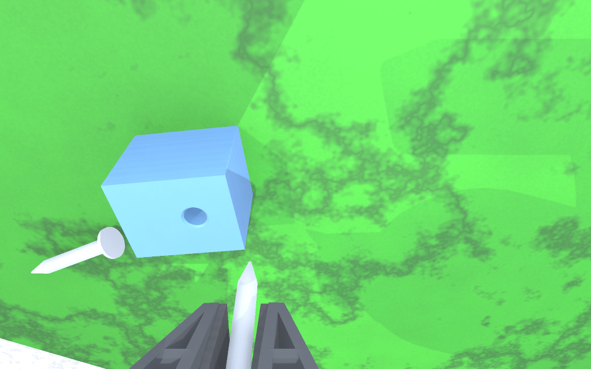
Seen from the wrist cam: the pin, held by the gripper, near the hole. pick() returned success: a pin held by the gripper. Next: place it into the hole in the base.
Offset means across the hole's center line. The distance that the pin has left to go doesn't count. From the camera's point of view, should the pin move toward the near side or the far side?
Toward the near side.
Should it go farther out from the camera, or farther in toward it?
Farther in toward the camera, 7.7 mm.
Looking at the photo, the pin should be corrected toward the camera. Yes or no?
Yes
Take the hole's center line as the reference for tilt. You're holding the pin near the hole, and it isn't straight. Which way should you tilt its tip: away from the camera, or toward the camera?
toward
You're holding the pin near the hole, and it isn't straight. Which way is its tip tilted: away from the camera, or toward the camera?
away
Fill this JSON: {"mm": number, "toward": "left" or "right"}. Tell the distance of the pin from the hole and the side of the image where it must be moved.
{"mm": 14.8, "toward": "left"}
